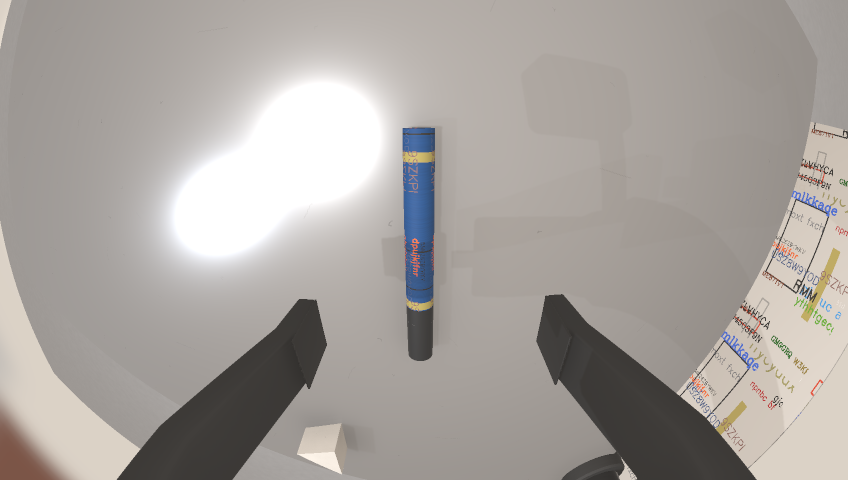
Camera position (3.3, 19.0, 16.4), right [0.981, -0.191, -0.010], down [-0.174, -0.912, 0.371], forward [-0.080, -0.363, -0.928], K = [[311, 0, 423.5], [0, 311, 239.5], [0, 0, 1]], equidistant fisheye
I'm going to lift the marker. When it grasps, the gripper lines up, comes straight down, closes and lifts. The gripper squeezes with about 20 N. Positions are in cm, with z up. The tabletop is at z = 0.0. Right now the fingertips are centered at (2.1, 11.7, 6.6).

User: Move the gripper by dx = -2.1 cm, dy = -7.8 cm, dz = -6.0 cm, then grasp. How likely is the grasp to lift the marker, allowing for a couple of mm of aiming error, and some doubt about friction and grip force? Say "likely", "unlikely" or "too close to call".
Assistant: too close to call

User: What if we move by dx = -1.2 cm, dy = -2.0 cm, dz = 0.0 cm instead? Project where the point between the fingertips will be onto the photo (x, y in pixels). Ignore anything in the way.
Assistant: (411, 364)

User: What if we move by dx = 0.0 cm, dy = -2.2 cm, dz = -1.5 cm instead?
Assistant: (439, 341)

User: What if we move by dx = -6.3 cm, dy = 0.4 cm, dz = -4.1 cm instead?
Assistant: (315, 287)

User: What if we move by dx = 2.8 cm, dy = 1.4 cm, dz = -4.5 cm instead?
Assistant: (480, 237)
